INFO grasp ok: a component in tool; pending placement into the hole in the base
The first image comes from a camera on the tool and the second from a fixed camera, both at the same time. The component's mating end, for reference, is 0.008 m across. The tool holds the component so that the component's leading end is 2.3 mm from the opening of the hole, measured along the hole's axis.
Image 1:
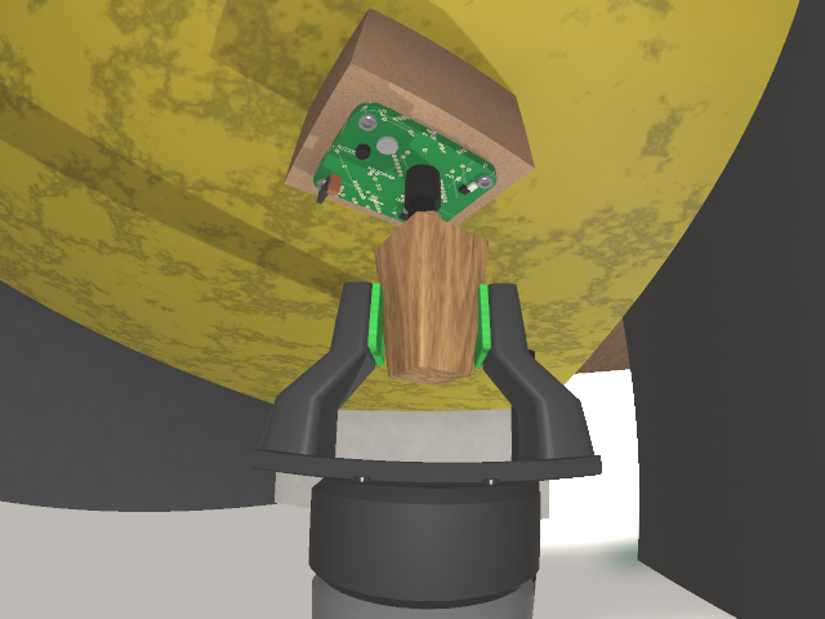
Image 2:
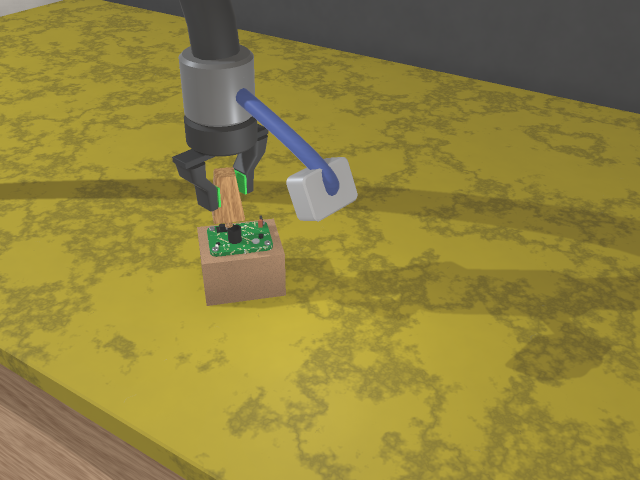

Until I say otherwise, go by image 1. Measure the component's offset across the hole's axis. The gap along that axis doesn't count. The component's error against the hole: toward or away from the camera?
Away
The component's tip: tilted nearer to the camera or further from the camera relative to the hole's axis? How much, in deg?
0 deg
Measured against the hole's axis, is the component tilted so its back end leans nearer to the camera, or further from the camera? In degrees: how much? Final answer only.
0 deg
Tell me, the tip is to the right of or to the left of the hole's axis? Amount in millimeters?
3 mm right
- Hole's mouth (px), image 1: [422, 205]
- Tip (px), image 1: [430, 216]
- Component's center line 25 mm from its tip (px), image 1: [430, 275]
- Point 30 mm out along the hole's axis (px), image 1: [420, 277]
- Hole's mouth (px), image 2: [234, 228]
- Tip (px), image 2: [228, 225]
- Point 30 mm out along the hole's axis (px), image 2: [232, 202]
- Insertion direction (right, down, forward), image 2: [-0.01, 0.83, 0.56]
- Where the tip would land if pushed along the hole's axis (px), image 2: [229, 227]
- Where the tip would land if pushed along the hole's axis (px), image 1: [430, 211]
